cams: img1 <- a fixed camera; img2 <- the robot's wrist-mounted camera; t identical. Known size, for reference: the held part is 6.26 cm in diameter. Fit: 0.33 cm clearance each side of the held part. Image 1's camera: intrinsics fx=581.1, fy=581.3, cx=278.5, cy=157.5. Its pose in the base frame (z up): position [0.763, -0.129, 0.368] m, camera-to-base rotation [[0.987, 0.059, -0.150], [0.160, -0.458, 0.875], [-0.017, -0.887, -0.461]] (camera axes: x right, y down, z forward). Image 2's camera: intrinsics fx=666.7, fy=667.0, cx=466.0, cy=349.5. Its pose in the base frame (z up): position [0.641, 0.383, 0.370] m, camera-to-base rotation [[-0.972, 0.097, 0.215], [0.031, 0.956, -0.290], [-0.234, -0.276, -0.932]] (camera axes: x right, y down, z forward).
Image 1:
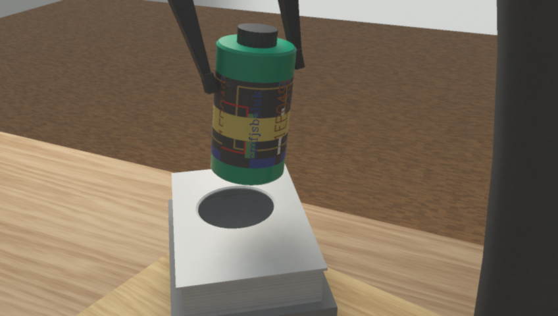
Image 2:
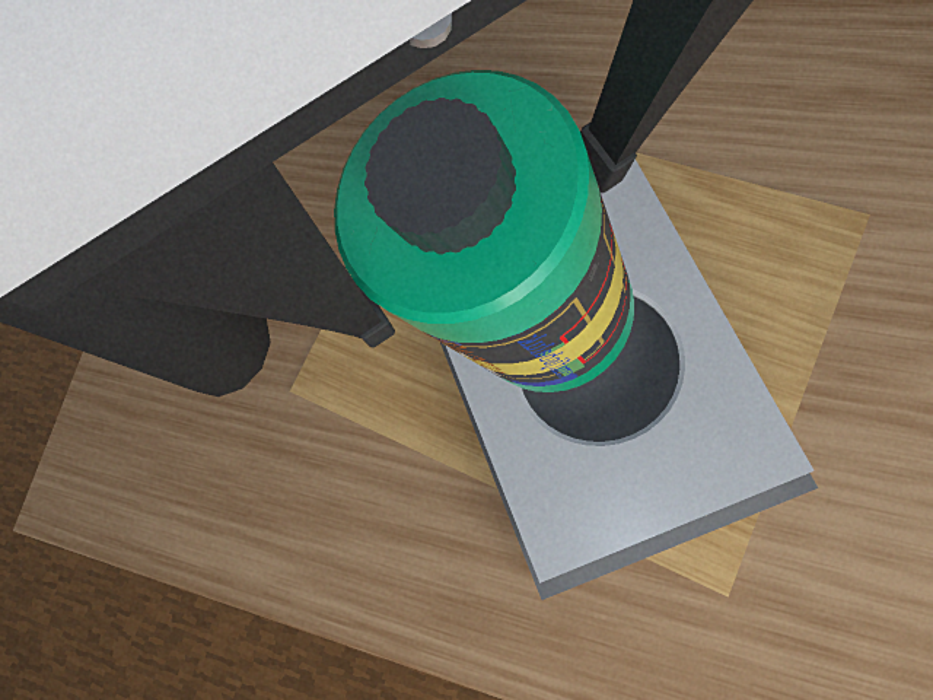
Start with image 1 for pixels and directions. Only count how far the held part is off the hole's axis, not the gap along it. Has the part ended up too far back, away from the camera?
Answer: No
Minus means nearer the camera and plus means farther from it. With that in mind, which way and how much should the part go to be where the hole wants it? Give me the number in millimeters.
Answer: +13 mm
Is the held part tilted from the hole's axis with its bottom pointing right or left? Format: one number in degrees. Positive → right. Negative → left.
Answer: -6.3
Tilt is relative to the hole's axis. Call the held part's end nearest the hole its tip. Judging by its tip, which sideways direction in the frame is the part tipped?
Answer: Left
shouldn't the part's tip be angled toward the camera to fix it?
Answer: no
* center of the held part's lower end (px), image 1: [247, 169]
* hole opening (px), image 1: [236, 205]
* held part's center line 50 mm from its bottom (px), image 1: [251, 114]
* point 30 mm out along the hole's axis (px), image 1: [234, 177]
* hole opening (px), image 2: [596, 361]
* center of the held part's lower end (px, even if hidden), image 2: [550, 311]
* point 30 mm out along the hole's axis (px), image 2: [592, 341]
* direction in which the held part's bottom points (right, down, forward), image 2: [0.33, 0.20, 0.92]
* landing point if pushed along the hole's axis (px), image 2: [561, 344]
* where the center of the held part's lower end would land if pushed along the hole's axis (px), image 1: [249, 212]
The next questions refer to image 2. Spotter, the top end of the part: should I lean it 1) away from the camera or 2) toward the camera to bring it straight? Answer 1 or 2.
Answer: 1
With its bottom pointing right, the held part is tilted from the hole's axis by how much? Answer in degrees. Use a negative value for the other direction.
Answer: 6.2
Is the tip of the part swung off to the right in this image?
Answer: Yes.
